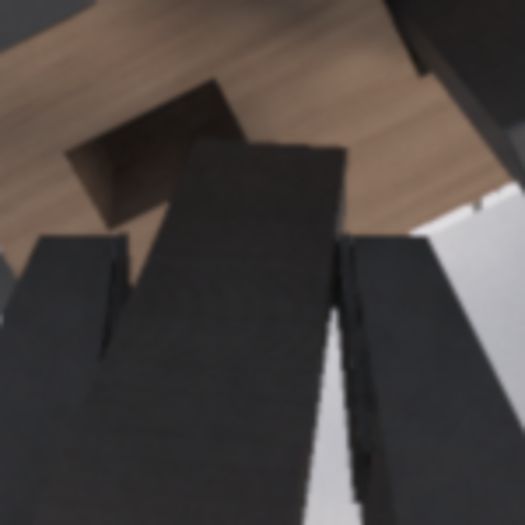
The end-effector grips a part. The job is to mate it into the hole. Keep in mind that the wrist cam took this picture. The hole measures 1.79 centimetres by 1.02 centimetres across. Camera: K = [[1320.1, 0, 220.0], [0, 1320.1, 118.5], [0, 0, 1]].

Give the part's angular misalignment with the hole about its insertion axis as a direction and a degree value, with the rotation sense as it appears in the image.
clockwise 27 deg
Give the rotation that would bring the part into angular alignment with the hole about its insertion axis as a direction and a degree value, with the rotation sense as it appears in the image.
anticlockwise 27 deg
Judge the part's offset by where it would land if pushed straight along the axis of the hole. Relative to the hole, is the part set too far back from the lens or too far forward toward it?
Too far back from the lens, 2 mm.
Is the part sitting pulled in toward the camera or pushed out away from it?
Pushed out away from the camera, 2 mm.
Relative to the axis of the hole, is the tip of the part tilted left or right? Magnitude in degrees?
Right, 12°
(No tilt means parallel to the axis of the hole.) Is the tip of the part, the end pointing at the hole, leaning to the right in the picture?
Yes
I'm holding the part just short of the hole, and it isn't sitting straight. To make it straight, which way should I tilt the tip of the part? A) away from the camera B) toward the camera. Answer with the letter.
A
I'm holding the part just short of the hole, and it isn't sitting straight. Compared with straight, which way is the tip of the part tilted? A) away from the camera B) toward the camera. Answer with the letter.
B
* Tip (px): [271, 176]
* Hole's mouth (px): [161, 155]
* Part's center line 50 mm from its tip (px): [190, 475]
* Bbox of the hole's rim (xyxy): [62, 76, 258, 232]
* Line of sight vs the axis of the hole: 19°
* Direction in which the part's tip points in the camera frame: [0.14, -0.37, 0.92]
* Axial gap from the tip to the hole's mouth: 0.5 cm
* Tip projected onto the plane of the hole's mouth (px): [267, 161]
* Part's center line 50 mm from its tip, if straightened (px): [336, 432]
